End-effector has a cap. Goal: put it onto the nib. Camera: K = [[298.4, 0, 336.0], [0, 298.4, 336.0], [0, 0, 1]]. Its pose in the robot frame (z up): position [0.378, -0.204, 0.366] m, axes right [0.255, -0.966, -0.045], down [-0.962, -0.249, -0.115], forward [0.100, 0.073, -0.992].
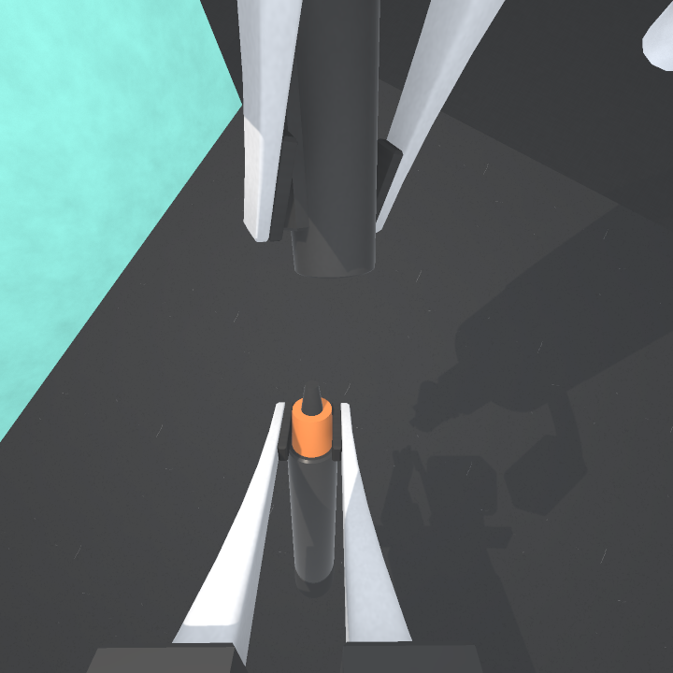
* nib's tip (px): (311, 384)
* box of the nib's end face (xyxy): [304, 380, 318, 388]
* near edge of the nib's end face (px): (311, 388)
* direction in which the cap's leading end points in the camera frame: [0.04, 0.90, 0.43]
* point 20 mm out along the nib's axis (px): (310, 314)
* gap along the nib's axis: 32.0 mm
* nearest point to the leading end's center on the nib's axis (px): (310, 262)
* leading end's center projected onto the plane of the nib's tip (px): (331, 396)
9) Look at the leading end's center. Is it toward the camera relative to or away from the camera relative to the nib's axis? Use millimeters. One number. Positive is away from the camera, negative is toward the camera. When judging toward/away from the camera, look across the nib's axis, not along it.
-5.1
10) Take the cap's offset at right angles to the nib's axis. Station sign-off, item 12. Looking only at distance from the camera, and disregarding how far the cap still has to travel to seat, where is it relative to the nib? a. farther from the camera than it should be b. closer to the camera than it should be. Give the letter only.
b
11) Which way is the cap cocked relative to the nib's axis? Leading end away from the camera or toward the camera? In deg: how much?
1° toward
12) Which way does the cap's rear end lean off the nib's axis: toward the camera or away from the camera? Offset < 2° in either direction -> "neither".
neither
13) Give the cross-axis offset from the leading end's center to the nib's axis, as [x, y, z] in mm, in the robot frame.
[1.2, 6.1, -3.7]
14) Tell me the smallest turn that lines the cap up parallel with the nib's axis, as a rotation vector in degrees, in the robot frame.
[2, 0, -3]
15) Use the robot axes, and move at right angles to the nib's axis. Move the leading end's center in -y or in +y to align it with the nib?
+y
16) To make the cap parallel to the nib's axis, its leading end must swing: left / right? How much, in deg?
3° left
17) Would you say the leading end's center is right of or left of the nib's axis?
right
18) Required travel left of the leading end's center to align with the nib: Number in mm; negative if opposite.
5.2
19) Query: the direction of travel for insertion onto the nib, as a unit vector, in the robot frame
[-0.82, -0.17, -0.55]
